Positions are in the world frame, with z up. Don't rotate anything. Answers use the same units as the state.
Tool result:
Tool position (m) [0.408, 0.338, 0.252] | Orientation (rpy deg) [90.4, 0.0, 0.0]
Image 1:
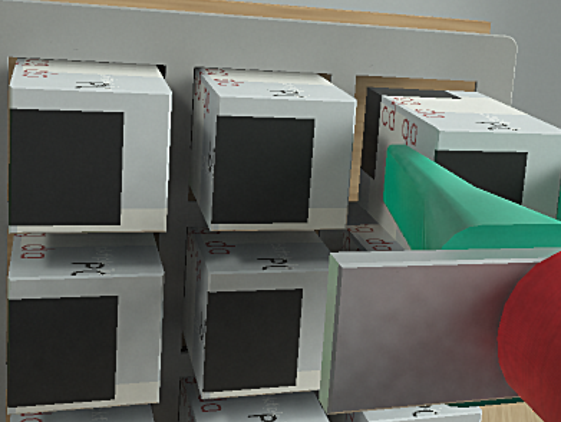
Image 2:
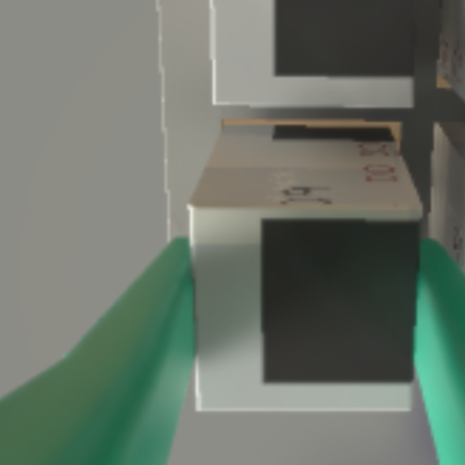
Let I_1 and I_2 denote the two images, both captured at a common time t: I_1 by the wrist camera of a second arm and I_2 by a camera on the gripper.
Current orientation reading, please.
[90.4, 0.0, 0.0]
